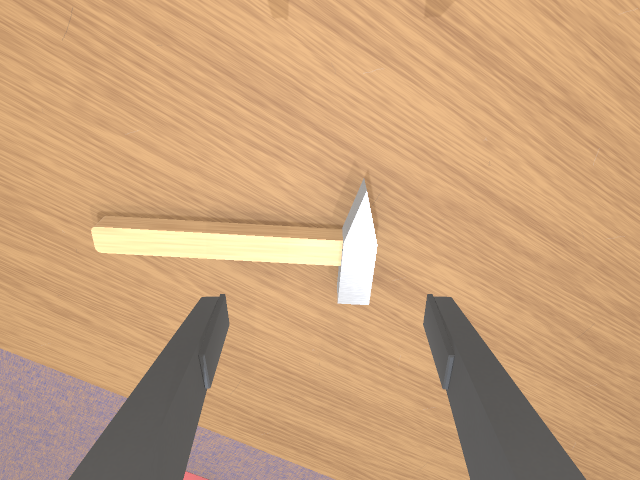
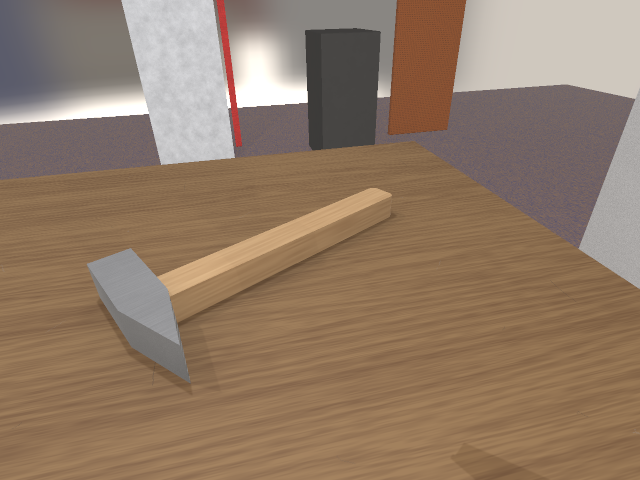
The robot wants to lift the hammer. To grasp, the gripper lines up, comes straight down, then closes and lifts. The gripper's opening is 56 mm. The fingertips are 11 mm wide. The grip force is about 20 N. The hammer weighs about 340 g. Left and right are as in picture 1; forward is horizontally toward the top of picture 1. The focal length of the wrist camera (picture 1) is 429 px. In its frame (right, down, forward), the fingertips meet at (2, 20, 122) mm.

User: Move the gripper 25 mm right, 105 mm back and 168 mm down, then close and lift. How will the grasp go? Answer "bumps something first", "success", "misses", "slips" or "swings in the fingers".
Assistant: success

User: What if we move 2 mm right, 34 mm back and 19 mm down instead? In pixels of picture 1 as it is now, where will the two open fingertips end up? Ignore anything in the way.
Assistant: (253, 352) and (408, 352)

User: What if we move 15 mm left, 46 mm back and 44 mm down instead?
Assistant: (225, 331) and (356, 331)

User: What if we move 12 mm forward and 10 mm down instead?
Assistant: (230, 255) and (422, 255)

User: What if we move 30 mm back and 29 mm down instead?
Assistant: (251, 324) and (399, 324)

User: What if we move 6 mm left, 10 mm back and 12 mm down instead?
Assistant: (221, 312) and (396, 312)

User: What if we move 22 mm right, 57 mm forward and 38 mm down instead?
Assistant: (308, 78) and (496, 76)

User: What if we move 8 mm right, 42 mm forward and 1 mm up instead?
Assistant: (243, 171) and (481, 170)

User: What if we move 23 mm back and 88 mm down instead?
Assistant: (268, 234) and (382, 234)
